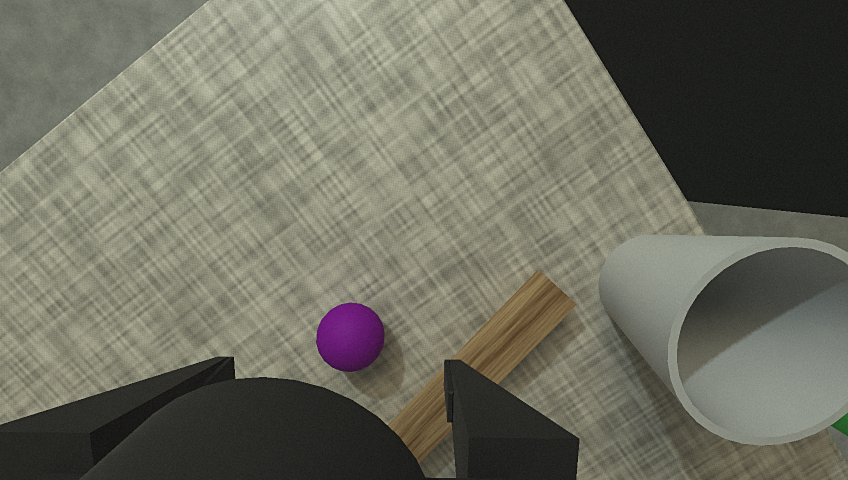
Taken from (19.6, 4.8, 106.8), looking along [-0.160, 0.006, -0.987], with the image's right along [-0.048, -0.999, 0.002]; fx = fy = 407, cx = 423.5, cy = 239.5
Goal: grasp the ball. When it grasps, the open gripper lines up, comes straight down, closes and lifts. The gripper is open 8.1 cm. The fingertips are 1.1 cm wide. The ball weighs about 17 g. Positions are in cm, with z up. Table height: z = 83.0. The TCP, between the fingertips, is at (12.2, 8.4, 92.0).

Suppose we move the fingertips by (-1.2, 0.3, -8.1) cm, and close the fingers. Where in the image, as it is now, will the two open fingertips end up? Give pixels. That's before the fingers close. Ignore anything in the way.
(294, 323) and (432, 325)

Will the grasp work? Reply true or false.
true

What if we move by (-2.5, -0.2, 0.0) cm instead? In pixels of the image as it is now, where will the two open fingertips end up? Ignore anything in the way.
(246, 428) and (450, 430)

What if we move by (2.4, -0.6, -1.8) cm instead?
(260, 294) and (452, 297)

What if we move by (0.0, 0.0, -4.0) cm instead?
(272, 330) and (439, 332)

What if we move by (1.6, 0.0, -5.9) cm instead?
(282, 287) and (437, 289)
